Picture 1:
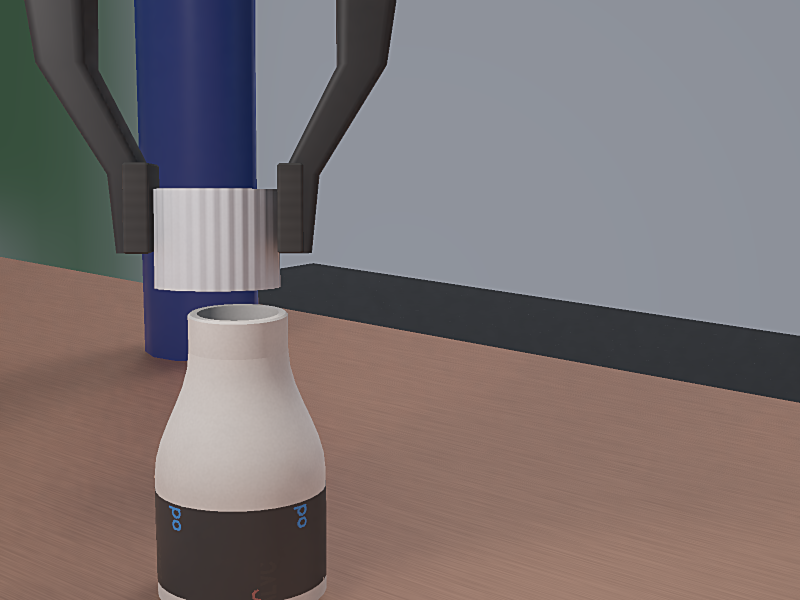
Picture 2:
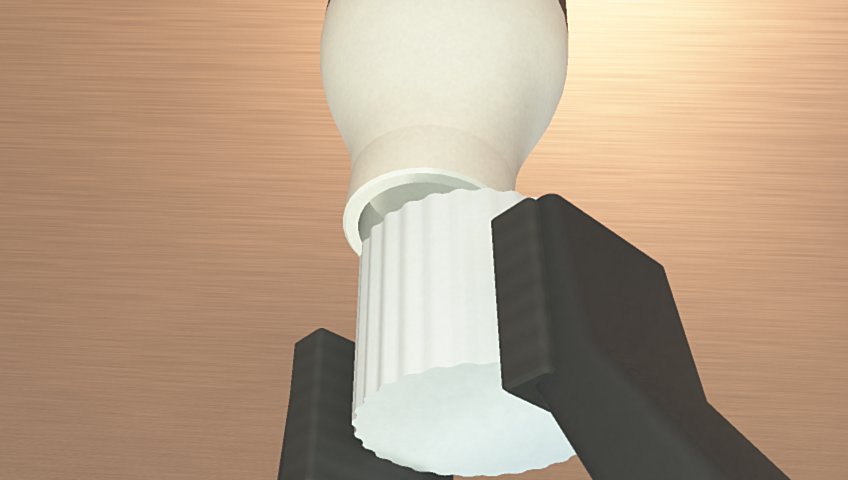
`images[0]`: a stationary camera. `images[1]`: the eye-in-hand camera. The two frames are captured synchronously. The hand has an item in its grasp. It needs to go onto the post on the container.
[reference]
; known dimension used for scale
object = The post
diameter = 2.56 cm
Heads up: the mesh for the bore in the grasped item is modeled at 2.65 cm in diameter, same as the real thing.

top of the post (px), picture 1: (237, 312)
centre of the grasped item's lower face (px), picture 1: (217, 287)
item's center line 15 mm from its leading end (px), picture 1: (217, 229)
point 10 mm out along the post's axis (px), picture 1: (237, 274)
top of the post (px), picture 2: (428, 232)
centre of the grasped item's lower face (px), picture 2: (473, 261)
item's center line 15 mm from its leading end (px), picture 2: (477, 353)
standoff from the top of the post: 6.0 mm
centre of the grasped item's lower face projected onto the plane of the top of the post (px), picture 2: (474, 231)
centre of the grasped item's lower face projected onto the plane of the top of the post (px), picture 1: (218, 309)

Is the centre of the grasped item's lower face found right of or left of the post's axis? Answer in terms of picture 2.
right

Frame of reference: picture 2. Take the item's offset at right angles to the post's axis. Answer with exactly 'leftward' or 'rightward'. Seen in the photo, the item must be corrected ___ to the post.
leftward

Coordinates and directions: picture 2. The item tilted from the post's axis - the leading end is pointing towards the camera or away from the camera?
towards

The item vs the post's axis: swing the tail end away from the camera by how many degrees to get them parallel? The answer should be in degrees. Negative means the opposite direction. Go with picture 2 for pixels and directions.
-4

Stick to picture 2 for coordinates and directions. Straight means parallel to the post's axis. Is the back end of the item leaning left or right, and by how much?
Right, 4°

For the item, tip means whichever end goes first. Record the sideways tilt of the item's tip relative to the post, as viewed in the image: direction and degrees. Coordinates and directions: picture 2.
Left, 4°

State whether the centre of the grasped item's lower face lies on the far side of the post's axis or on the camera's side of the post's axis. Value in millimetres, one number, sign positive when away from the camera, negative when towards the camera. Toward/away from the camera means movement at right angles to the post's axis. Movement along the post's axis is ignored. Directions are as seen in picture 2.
-1.0

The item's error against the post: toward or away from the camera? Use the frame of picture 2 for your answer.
Toward
